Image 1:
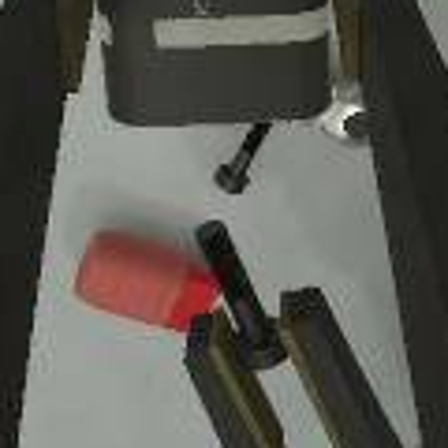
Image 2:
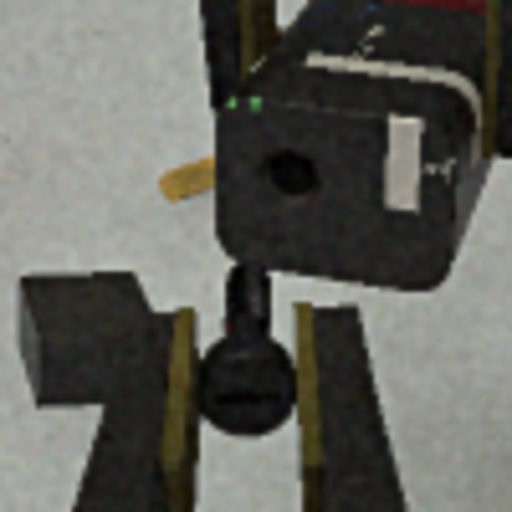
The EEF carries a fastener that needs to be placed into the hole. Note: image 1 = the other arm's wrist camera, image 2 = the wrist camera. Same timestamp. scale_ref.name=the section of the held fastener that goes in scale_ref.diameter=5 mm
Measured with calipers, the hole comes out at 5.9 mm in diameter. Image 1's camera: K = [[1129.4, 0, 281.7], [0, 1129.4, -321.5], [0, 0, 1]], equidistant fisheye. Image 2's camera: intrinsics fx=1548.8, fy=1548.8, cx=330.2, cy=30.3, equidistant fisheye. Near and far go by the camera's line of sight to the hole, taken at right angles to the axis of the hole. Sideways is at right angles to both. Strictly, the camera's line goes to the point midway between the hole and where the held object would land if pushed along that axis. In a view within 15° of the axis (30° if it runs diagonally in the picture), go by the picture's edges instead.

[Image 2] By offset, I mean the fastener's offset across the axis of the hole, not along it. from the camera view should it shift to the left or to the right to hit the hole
to the left
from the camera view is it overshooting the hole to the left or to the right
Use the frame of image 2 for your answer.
to the right
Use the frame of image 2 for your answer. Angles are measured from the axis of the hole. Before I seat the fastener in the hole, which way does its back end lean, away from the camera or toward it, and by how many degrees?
Toward the camera, by 13 degrees.
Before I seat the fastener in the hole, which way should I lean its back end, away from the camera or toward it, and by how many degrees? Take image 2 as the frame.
Away from the camera, by 13 degrees.
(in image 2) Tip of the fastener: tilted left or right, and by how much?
Left by 13°
